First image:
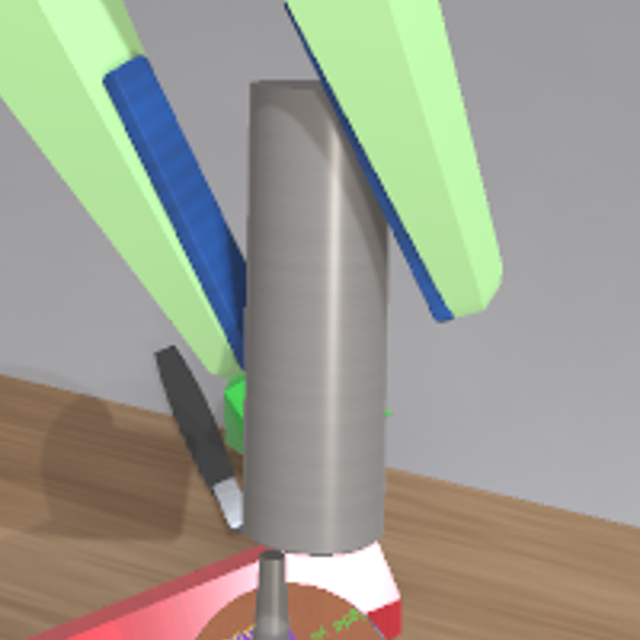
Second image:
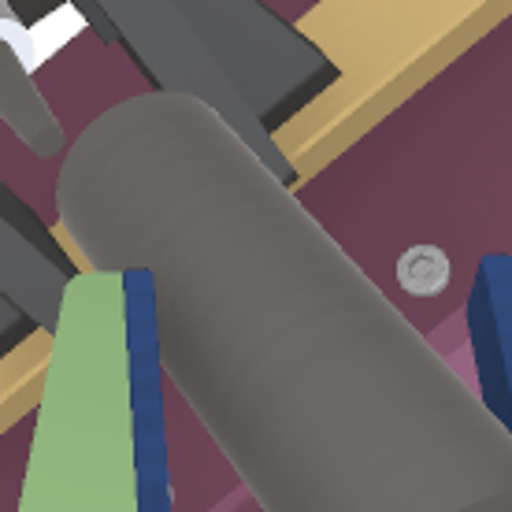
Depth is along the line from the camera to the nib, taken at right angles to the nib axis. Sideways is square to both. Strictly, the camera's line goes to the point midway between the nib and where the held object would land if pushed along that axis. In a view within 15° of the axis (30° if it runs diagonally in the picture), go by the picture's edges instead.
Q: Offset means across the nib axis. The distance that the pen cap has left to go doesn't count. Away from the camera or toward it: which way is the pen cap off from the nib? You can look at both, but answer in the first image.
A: toward
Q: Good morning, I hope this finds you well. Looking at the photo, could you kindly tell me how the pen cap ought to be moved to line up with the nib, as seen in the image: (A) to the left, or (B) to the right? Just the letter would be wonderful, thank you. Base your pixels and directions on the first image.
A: A
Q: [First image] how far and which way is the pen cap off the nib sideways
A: 3.3 mm right
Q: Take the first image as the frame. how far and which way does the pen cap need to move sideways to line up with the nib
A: 3.3 mm left
